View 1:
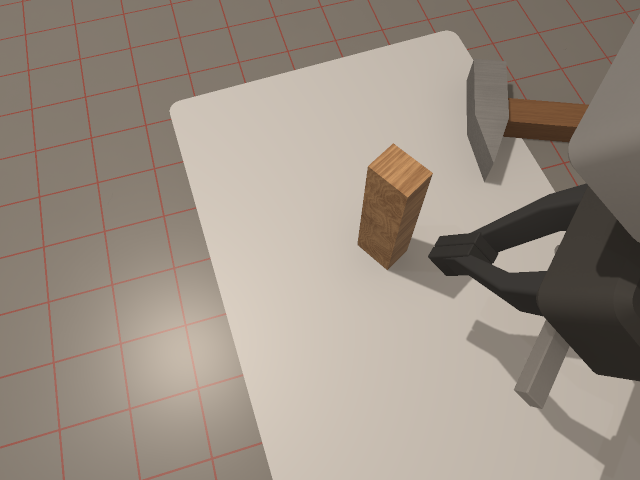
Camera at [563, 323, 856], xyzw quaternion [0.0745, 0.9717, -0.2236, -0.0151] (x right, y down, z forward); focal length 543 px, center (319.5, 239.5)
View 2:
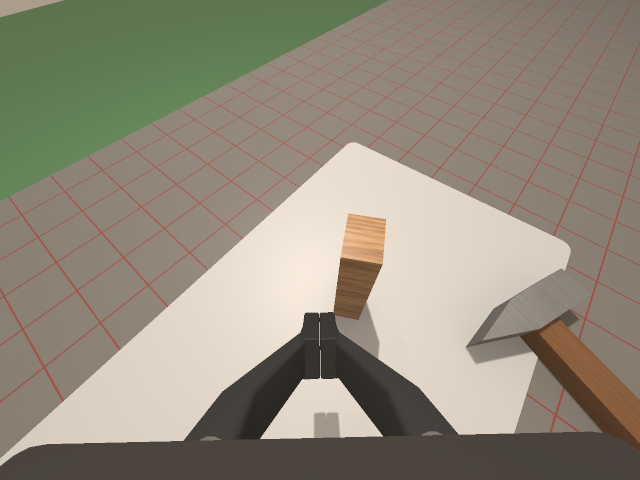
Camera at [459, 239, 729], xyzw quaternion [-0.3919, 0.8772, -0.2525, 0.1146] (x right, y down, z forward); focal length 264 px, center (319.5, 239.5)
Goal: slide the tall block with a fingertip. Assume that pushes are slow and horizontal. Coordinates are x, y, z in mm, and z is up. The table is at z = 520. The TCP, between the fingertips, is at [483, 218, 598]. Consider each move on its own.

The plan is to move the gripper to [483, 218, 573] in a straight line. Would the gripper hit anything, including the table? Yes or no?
No

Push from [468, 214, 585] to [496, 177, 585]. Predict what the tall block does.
It starts to tip over.

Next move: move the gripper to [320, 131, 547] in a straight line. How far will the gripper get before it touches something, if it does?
All the way
